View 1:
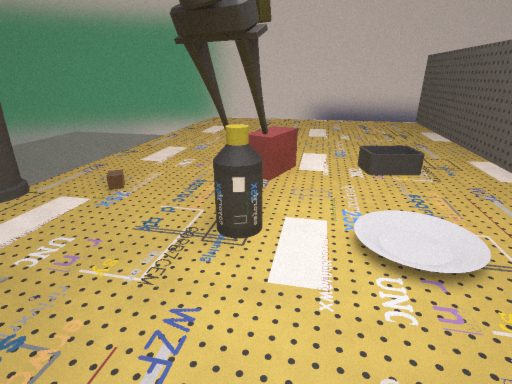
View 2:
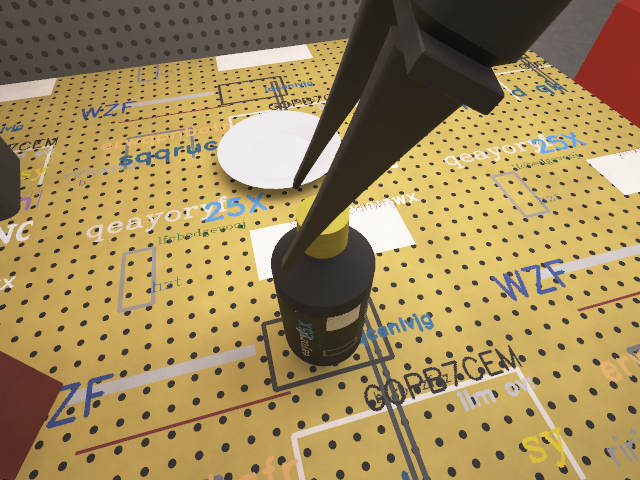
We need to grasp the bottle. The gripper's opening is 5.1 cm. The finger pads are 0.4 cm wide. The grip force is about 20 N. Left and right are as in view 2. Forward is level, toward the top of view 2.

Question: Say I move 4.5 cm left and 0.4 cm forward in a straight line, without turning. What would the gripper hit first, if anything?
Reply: Nothing
